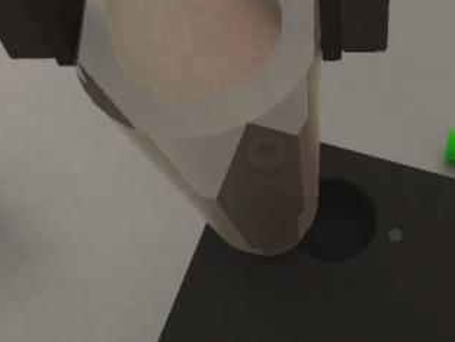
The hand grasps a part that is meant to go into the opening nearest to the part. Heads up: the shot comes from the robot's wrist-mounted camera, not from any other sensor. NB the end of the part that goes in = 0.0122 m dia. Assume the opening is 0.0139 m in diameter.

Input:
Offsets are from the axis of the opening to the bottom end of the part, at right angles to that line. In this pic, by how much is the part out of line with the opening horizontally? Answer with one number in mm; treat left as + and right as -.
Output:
+9.4 mm

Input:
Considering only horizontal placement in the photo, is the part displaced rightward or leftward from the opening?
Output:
It's displaced leftward.

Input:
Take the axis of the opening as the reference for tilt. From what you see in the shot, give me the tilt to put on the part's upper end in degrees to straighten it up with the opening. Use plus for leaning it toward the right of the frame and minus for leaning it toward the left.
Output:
4°
